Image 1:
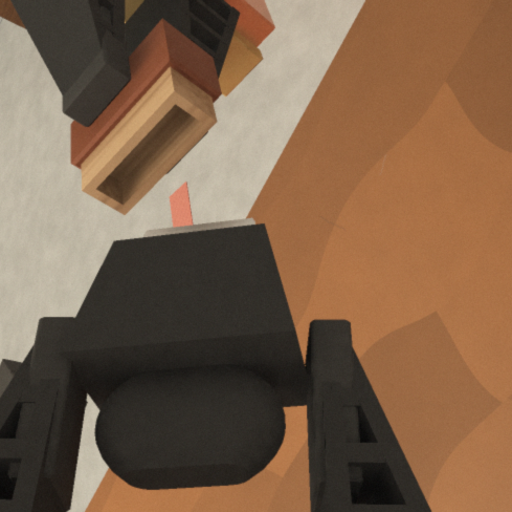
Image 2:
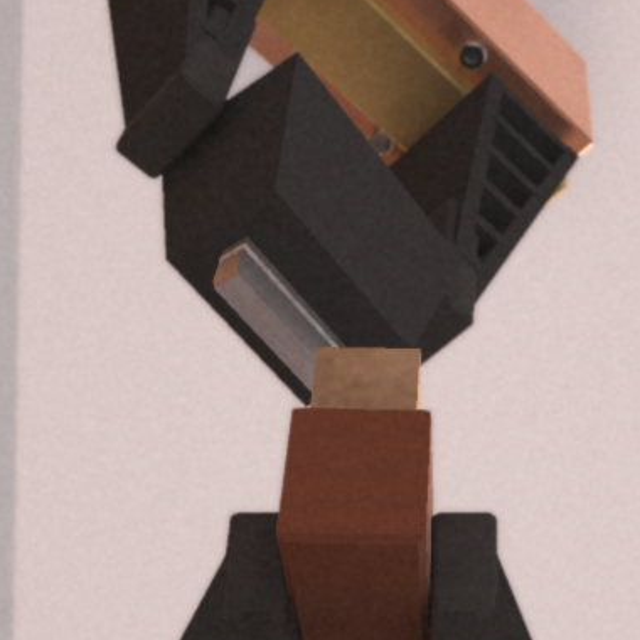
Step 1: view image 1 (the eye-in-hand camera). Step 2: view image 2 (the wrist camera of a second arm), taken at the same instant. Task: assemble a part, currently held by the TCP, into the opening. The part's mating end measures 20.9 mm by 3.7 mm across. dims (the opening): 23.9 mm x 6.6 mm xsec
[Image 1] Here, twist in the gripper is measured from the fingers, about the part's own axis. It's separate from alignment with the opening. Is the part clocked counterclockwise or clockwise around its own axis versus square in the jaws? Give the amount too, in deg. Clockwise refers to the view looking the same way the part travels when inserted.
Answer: counterclockwise, 11°

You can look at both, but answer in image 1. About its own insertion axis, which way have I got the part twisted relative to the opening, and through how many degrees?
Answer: Clockwise, through 35 degrees.

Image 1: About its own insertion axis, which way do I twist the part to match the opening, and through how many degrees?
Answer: Counterclockwise, through 35 degrees.

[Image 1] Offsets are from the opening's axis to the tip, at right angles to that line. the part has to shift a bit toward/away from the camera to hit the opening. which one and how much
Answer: toward, 8.6 mm

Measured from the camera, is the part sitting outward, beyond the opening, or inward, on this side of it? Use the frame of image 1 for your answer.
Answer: Outward

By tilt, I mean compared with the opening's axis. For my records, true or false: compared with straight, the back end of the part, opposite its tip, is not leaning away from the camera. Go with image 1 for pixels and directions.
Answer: False

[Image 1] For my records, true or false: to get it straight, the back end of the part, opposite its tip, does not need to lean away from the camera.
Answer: True

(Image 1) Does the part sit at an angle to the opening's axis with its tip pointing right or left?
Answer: right
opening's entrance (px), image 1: [148, 157]
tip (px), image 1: [201, 230]
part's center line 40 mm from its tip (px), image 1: [189, 427]
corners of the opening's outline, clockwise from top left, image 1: [175, 104], [202, 123], [123, 205], [95, 189]
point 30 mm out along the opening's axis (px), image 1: [160, 266]
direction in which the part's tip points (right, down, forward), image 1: [0.02, -0.80, 0.59]
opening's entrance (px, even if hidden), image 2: [375, 431]
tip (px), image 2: [282, 342]
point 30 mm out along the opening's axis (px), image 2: [390, 240]
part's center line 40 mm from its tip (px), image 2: [323, 175]
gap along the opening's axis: 12.9 mm
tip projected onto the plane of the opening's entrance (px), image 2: [270, 430]
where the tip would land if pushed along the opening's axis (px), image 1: [193, 187]

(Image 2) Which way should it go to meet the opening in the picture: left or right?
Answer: Right

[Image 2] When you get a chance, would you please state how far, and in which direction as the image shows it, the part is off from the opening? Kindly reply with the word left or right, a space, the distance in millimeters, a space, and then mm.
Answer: left 11.5 mm

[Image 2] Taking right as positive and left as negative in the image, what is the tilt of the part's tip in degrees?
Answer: -3°

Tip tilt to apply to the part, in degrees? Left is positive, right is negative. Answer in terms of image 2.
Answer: -3°
